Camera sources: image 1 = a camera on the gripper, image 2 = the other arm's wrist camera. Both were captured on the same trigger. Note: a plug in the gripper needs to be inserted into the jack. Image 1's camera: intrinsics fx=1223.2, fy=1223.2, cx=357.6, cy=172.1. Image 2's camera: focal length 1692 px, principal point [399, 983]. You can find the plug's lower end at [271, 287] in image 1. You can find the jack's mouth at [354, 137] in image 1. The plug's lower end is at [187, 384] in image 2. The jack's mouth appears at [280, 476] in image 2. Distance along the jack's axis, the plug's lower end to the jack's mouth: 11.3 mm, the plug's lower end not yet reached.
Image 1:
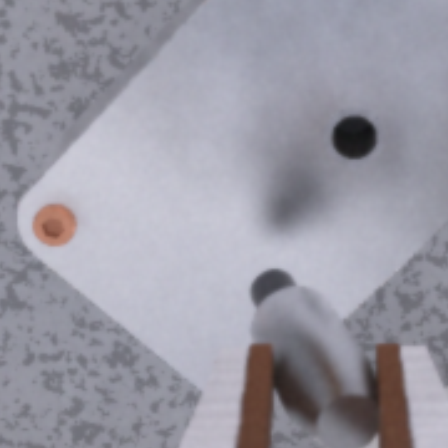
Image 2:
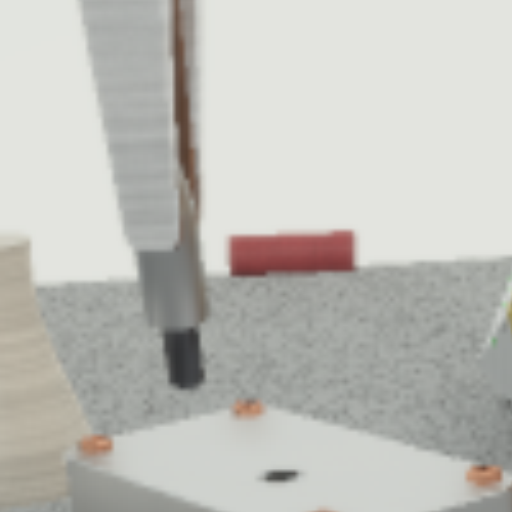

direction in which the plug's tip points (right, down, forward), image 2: [0.04, 0.68, 0.74]
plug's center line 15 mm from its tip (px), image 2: [173, 288]
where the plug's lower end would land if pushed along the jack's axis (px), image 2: [195, 458]

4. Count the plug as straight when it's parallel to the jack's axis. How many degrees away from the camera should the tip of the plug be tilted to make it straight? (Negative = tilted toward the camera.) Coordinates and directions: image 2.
-15°

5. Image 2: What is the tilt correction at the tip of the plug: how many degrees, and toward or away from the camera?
15° toward the camera
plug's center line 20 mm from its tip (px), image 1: [314, 362]
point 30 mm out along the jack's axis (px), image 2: [265, 263]

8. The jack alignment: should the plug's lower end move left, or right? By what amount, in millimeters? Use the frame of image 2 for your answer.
12.9 mm right

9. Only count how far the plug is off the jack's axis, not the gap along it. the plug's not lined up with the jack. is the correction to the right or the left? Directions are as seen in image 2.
to the right

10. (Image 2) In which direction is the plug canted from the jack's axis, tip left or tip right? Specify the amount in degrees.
2° right
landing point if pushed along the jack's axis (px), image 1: [275, 250]
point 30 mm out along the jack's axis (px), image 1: [361, 228]

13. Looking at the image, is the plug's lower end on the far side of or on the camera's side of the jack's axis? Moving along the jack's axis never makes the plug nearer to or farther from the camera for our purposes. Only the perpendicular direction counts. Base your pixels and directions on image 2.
far side

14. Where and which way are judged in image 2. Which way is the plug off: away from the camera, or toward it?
away
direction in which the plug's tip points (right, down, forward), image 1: [-0.29, -0.31, 0.91]
